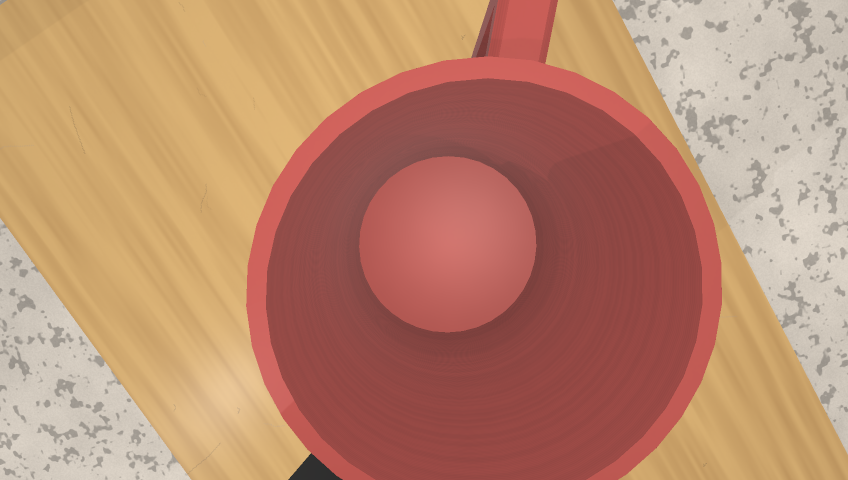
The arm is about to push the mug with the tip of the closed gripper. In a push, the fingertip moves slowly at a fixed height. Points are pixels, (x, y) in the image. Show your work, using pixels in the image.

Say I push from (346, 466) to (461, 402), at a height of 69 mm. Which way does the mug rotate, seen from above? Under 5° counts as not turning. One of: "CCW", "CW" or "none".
Center of mass: (458, 241)
Looking along the push, its line passes 33 mm right of the center of mass.
Pushing on the right turns it counterclockwise.
Answer: CCW
